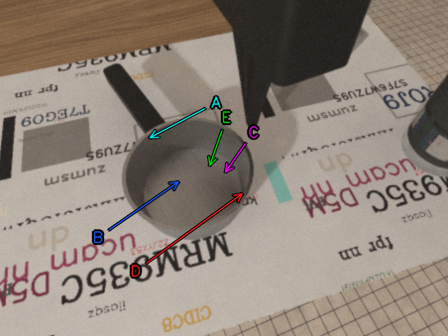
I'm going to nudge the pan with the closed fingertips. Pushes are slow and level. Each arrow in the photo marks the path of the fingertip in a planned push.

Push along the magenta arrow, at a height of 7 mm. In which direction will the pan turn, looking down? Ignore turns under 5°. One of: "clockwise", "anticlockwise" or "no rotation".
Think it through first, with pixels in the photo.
The push goes from [245, 143] to [225, 171].
In the photo, it goes mostly down.
The center of mass is at [186, 175]. Projected to the push's height, it's at [187, 179].
The push's line passes right of the center of mass.
Pushing down, right of the center of mass, turns it clockwise.
Answer: clockwise
